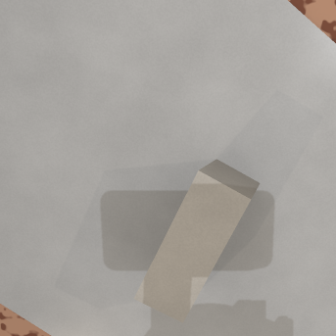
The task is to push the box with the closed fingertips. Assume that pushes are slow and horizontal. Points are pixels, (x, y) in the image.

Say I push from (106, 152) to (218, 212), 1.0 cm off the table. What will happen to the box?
It slides, and turns clockwise by about 45° (seen from above).
